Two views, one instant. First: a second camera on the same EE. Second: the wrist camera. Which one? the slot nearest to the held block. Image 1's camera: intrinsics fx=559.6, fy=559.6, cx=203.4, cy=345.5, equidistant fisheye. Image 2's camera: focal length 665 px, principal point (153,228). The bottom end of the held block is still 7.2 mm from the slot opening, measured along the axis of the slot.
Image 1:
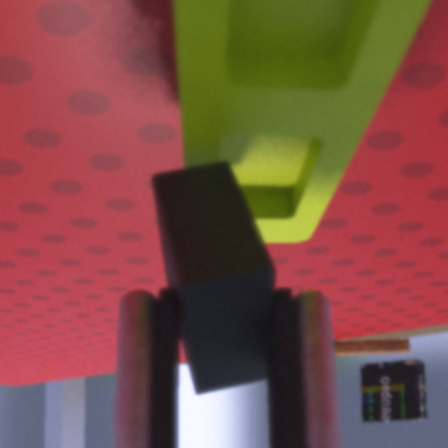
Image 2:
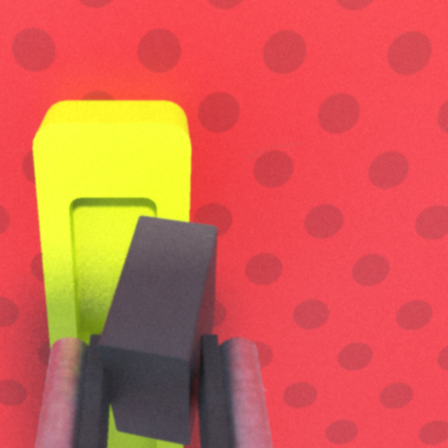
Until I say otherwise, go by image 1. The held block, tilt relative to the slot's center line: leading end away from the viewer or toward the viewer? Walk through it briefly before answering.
If it were straight, the held block would be seen about 69° from end-on
It's seen about 46° from end-on
Its rear end leans 69 - 46 = 23° toward the viewer, so its leading end points away from the viewer
Answer: away
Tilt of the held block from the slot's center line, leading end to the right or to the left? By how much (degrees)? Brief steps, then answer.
Leading end at (195,232)
20 mm back along its center line: (225,324)
If it were straight, that would be at (196,347)
The difference has a component of 31.4 px to the right
At about 6.39 px/mm, that's 31.4 / 6.39 = 4.9 mm
Its rear end leans asin(4.9 / 20) = 14° that way, so its leading end points to the left
Answer: left, 14°
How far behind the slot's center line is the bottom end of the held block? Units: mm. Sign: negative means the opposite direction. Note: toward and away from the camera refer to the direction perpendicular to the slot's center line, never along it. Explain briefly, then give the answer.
Image 1: leading end at (195,232), slot at (263,183)
Image 2: leading end at (179,275), slot at (115,277)
Let g be the gap along the axis, d the offset away from image 1's camera, and s the offset to the right in image 1
s ≈ -11.6 mm
In image 1 it looks 7.9 mm out along the axis: 0.9 g + 0.44 d + 0.03 s = 7.9
In image 2 it looks -1.4 mm out along the axis: 0.52 g - 0.84 d + 0.14 s = -1.4
Solving: g = 7.1 mm, d = 4.2 mm
Answer: 4.2
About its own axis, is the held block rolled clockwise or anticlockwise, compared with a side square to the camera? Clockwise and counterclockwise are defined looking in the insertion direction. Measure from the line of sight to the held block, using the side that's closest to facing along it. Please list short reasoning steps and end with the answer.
Across its leading end, its midline runs from (160,239) to (231,225)
Square to the camera, that would run from (161,243) to (230,221)
So it's rolled about 9° clockwise
Answer: clockwise
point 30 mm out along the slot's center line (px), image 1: (269,360)
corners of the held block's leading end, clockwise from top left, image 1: (150,174), (230,159), (231,279), (168,292)
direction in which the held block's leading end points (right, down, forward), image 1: [-0.23, -0.81, 0.54]
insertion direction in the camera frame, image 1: [-0.01, -0.99, 0.17]
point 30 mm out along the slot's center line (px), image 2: (104,386)
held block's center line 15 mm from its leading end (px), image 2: (160,352)
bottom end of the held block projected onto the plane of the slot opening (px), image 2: (177,254)
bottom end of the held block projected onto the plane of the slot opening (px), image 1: (195,194)
